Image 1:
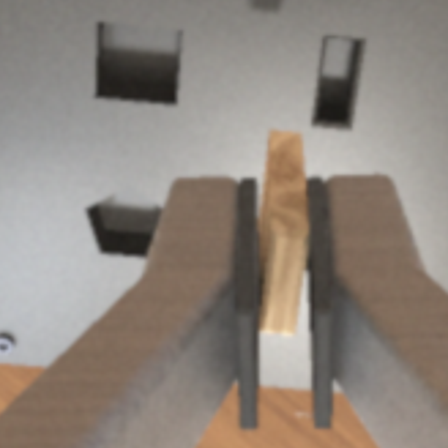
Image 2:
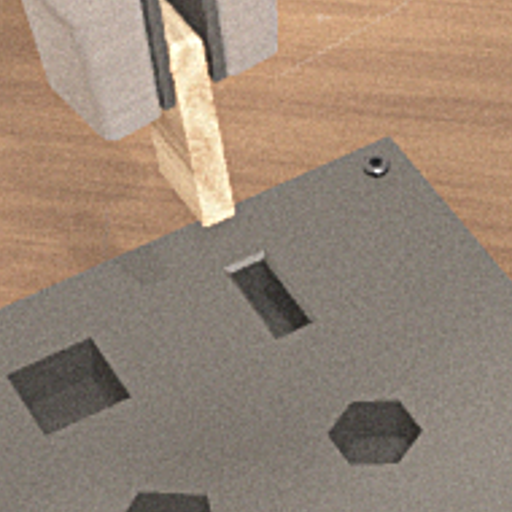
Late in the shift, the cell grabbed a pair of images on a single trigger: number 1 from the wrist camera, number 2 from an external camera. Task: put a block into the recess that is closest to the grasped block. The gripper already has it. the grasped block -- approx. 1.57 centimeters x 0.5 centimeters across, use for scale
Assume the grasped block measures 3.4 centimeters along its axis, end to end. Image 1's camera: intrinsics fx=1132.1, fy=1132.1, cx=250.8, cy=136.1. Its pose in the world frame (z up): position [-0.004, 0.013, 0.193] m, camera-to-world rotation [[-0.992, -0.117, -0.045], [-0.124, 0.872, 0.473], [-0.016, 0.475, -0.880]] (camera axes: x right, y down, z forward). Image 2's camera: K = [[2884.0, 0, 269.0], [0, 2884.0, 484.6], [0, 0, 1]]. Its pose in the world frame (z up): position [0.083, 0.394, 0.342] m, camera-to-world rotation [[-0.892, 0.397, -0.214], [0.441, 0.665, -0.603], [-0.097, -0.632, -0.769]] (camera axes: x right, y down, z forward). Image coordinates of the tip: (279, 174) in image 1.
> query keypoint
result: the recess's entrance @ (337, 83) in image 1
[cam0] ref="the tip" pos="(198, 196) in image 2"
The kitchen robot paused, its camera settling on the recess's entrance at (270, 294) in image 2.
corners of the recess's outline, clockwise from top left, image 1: (327, 39), (361, 42), (348, 126), (315, 123)
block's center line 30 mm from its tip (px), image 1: (283, 271)
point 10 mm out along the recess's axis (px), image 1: (341, 109)
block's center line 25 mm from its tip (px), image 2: (170, 63)
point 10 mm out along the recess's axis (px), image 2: (264, 250)
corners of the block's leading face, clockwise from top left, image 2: (168, 176), (187, 167), (228, 217), (208, 226)
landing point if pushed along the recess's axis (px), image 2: (220, 330)
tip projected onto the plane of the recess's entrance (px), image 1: (278, 91)
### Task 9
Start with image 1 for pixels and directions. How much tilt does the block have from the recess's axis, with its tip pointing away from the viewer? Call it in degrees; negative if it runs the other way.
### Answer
5
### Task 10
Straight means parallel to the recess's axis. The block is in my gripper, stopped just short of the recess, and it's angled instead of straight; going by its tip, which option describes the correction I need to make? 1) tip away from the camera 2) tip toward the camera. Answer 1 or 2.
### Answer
2
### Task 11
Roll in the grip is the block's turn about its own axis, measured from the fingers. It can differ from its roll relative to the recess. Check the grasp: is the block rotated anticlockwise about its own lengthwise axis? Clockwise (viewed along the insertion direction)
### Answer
no
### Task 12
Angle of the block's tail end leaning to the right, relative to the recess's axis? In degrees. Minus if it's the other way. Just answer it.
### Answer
1
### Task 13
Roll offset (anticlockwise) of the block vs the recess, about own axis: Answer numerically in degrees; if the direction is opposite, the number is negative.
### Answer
0
